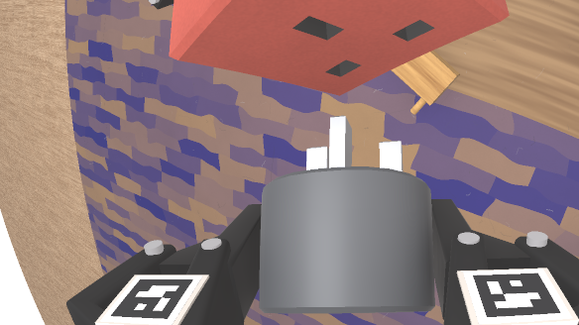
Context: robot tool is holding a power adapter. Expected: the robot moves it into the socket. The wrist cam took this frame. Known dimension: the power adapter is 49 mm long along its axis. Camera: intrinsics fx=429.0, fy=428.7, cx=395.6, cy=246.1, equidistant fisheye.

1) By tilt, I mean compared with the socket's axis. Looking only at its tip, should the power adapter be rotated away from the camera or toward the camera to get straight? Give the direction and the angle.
Toward the camera, 6°
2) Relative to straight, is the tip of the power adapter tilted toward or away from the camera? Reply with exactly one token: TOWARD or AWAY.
AWAY
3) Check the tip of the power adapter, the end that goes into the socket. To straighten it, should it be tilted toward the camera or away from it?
Toward the camera
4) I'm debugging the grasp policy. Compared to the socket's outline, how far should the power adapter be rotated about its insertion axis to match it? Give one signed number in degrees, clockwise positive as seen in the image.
-35°
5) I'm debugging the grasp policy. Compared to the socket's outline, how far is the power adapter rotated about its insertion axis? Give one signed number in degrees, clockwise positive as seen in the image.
35°
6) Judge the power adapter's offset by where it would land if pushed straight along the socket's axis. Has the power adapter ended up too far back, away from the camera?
Yes
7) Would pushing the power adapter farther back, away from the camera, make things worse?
Yes
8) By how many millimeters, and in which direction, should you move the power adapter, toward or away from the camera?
33 mm toward the camera
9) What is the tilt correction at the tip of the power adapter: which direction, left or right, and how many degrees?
Left, 6°
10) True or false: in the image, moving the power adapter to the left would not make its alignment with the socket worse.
False
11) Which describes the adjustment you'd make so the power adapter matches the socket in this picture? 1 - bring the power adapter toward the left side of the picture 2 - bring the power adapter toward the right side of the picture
2
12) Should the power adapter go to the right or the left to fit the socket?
It should go to the right.
